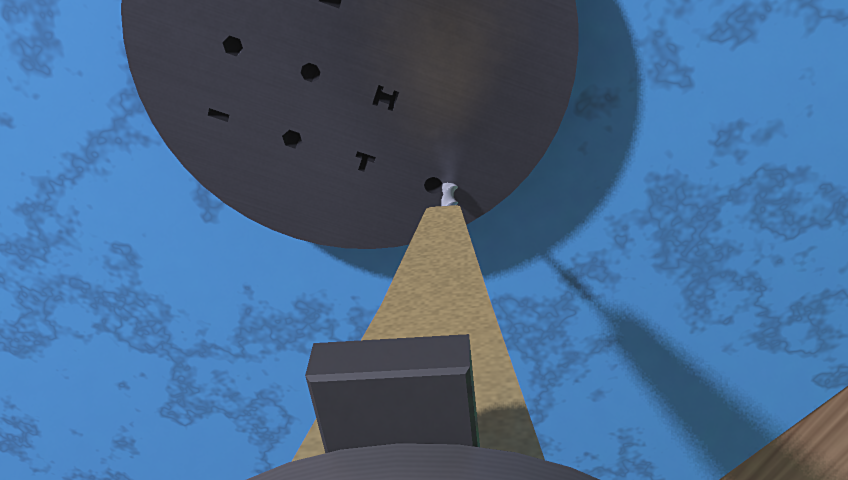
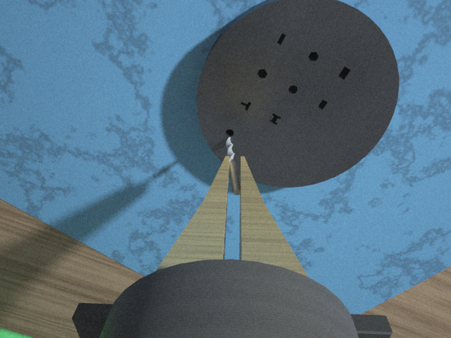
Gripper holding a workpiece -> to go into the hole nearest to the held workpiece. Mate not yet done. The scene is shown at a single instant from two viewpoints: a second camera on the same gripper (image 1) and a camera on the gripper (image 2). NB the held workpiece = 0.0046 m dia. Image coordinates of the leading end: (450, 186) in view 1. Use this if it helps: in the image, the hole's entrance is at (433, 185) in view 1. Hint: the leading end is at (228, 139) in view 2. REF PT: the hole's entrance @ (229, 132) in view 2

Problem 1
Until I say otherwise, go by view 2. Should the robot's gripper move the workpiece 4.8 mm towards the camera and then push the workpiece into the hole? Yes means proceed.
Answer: No. Swing the workpiece's rear end 6.0° left, pivoting on its leading end. Then make that move, and push it straight in.
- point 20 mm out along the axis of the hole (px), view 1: (431, 220)
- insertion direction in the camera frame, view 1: [0.04, -0.54, 0.84]
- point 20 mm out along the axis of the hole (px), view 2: (228, 148)
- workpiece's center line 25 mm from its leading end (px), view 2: (231, 159)
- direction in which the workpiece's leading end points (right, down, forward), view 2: [-0.07, -0.54, 0.84]
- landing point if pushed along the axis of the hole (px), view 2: (228, 139)
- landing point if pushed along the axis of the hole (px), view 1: (450, 185)
